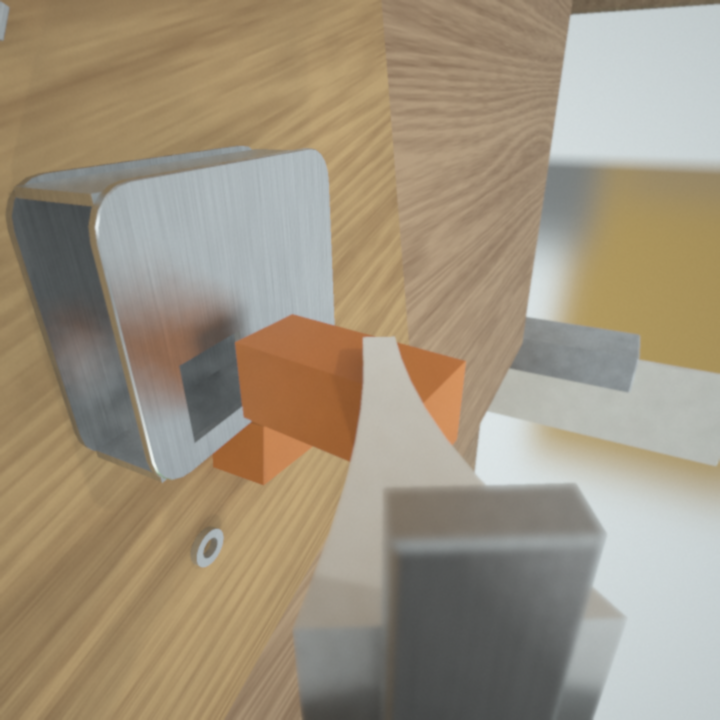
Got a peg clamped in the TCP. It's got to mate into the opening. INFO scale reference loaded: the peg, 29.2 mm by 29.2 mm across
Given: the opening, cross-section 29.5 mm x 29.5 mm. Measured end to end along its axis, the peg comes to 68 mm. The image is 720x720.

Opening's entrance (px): (217, 385)
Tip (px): (268, 364)
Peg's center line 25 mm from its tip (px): (324, 383)
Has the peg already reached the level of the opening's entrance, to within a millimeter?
No
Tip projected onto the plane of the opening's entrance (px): (245, 358)
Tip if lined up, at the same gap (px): (241, 391)
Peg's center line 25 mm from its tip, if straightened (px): (328, 379)
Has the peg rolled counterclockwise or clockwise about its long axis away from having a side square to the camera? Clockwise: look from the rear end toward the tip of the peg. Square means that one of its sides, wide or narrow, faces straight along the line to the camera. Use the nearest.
Counterclockwise
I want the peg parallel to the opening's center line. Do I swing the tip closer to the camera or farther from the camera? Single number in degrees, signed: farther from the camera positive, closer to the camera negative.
-4
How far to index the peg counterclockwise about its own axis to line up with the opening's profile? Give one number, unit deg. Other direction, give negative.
1
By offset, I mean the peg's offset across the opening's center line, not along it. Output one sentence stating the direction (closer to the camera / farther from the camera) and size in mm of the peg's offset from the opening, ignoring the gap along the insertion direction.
The peg is 11 mm farther from the camera.
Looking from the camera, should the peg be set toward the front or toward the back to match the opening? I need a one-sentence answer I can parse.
It should be set toward the front.
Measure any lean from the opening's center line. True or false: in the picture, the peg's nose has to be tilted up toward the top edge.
False
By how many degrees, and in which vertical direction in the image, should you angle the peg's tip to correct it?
4° down
